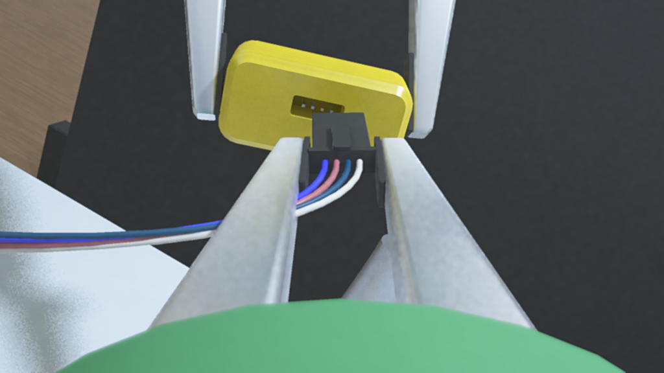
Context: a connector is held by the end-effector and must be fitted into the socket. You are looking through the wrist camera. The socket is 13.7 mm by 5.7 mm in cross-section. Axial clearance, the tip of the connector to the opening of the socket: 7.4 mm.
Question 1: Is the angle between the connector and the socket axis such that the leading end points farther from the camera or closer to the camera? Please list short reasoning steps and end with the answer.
Leading end at (338, 121)
20 mm back along its center line: (341, 154)
If it were straight, that would be at (340, 150)
The difference has a component of 4.0 px farther from the camera
At about 4.19 px/mm, that's 4.0 / 4.19 = 1.0 mm
Its rear end leans asin(1.0 / 20) = 3° that way, so its leading end points closer to the camera
Answer: Closer

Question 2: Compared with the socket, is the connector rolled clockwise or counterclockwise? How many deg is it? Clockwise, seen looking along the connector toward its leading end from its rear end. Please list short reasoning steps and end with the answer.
Across its leading end, its midline runs from (312, 122) to (364, 121)
Matched to the socket, that would run from (312, 116) to (363, 126)
So it's rolled about 13° counterclockwise
Answer: Counterclockwise, 13°

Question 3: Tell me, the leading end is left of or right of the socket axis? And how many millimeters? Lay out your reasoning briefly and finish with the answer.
Leading end at (338, 121), socket at (317, 110)
Gap along the axis ≈ 7.4 mm
Pushed straight in, it lands at (337, 112)
Its miss has a component of 19.9 px right
Scale that way ≈ 3.86 px/mm
Offset = 19.9 / 3.86 = 5.2 mm
Answer: Right, 5.2 mm

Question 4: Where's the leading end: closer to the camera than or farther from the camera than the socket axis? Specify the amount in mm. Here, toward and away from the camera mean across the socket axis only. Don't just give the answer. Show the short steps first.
Leading end at (338, 121), socket at (317, 110)
Gap along the axis ≈ 7.4 mm
Pushed straight in, it lands at (337, 112)
Its miss has a component of 2.4 px farther from the camera
Scale that way ≈ 3.69 px/mm
Offset = 2.4 / 3.69 = 0.7 mm
Answer: Farther, 0.7 mm

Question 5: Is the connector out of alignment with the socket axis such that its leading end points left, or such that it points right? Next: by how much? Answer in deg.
Left, 1°
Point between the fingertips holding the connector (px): (342, 148)
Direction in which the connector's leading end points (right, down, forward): [-0.04, -0.46, 0.89]
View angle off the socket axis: 18°
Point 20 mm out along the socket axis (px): (316, 137)
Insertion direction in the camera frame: [-0.02, -0.42, 0.91]
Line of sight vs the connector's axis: 22°
